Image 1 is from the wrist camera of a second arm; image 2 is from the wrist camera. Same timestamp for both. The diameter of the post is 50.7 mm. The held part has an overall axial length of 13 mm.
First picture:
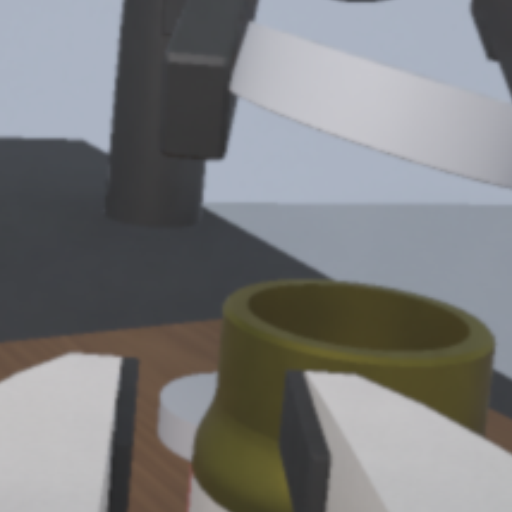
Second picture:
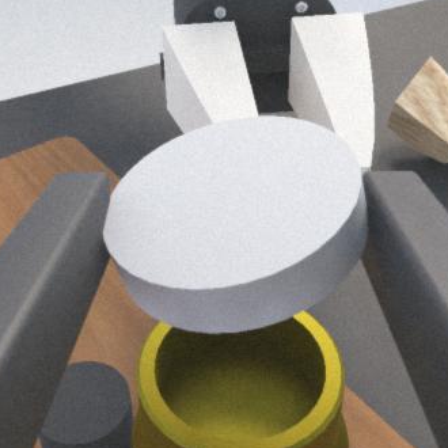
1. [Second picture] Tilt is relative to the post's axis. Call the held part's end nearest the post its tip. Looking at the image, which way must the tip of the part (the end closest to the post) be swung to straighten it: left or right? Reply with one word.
left
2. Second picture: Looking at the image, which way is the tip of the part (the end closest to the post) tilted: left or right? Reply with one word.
right
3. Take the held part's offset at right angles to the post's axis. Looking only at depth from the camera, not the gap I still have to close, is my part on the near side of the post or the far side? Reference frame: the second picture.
It's on the far side.
